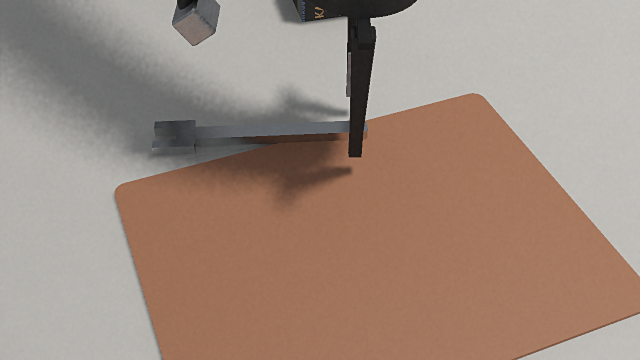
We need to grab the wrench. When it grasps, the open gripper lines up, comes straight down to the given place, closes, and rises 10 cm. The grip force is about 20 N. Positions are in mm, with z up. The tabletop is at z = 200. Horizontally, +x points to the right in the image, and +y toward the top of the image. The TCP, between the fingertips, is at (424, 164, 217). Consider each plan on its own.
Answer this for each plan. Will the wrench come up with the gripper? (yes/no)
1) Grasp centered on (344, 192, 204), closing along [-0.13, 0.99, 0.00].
no
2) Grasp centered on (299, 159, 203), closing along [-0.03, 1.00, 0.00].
yes
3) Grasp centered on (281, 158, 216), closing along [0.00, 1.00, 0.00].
no
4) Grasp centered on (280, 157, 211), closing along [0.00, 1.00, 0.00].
no
